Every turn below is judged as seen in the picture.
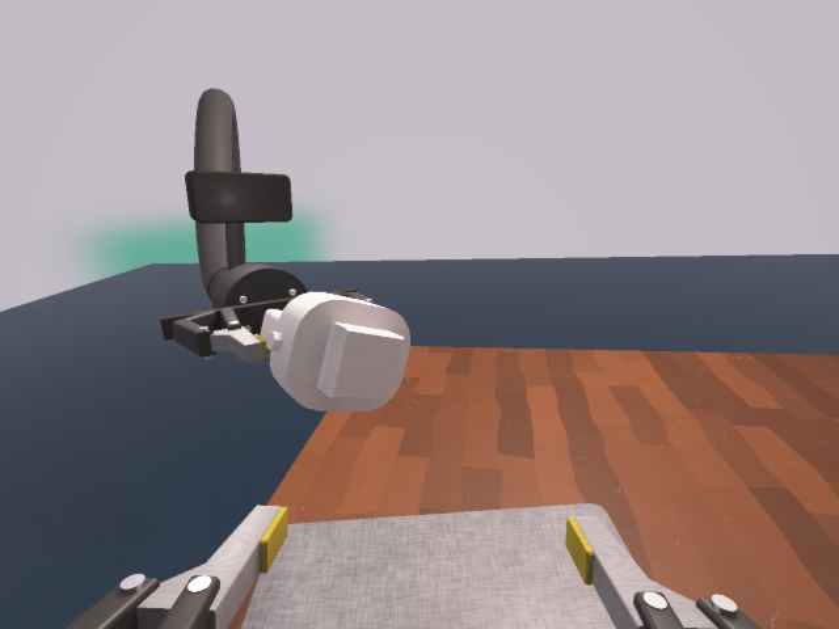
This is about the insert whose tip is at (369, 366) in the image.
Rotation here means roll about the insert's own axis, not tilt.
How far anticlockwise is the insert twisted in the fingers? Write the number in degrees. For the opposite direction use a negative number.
-20
